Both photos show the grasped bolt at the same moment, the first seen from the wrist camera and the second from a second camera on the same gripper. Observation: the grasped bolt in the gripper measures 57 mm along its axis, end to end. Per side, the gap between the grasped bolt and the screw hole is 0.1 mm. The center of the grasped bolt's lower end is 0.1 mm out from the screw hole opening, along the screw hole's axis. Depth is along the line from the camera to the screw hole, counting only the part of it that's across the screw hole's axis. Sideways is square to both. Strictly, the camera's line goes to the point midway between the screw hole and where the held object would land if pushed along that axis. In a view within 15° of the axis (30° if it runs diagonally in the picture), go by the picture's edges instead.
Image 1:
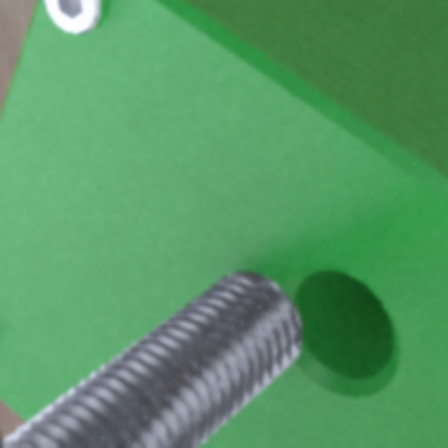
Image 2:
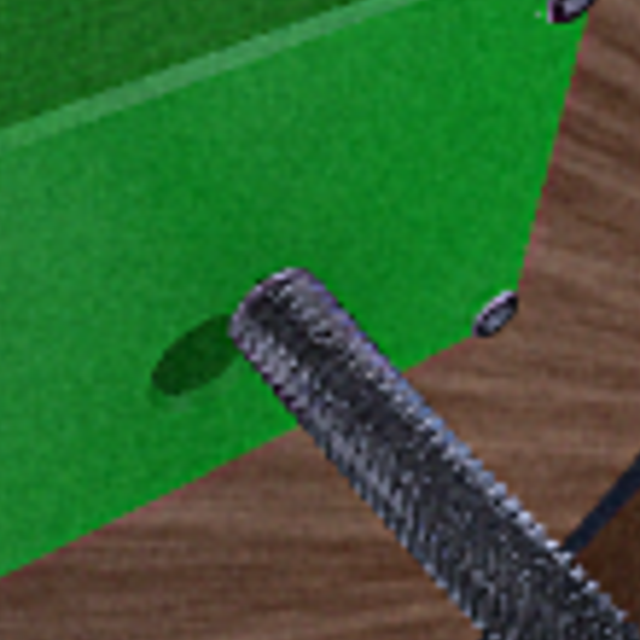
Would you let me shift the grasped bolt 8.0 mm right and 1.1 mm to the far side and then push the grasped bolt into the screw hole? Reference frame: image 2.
No. That move goes the wrong way. Move the grasped bolt 8.0 mm left and 1.1 mm to the far side. Then push it straight in.
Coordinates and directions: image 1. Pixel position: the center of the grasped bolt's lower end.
(258, 318)
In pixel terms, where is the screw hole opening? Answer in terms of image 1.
(336, 329)
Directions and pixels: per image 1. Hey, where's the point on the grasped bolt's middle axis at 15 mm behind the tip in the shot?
(168, 392)
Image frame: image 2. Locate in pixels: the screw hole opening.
(206, 363)
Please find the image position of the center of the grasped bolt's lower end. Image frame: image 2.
(271, 305)
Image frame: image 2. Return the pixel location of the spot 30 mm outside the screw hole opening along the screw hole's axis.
(411, 612)
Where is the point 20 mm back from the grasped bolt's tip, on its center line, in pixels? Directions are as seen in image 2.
(406, 463)
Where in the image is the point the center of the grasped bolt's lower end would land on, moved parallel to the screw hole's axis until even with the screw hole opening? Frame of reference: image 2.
(270, 304)
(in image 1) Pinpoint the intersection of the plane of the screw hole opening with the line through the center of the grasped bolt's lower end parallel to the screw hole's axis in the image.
(259, 317)
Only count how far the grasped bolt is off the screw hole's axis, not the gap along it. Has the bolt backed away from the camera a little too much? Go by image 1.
Yes
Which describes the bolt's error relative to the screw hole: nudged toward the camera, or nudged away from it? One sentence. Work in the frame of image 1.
It's nudged away from the camera.
